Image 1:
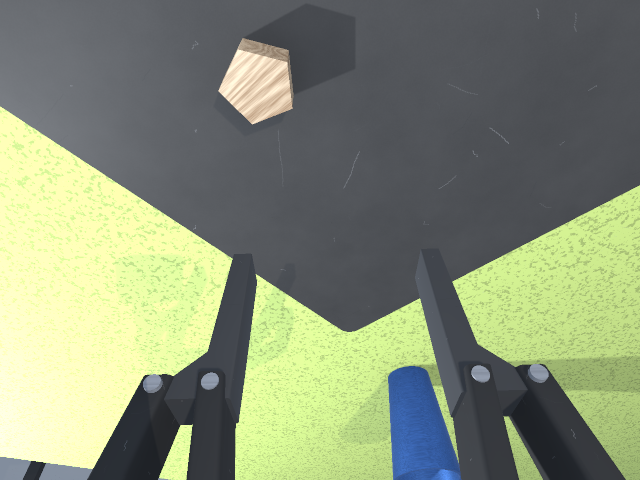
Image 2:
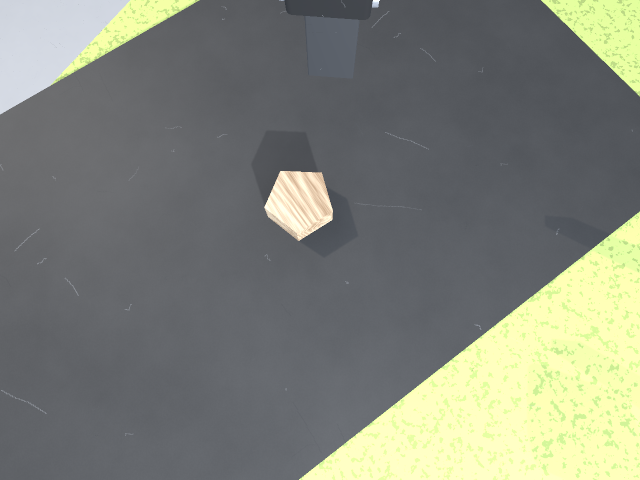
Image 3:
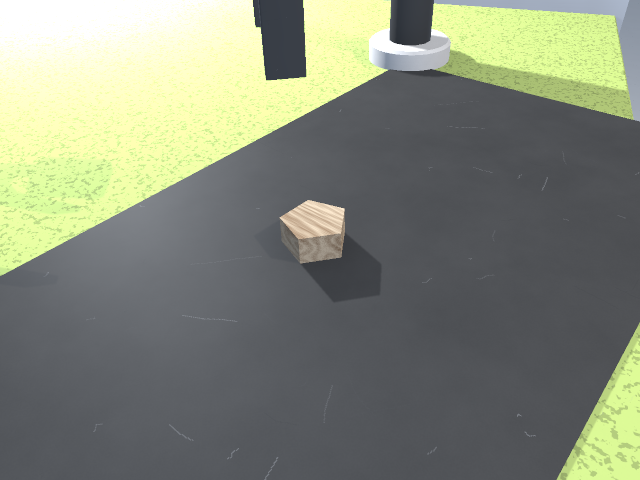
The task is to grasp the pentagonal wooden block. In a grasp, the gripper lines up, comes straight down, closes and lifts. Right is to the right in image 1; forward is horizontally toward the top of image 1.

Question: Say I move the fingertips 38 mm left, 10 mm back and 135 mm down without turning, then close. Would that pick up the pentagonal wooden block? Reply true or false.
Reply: false
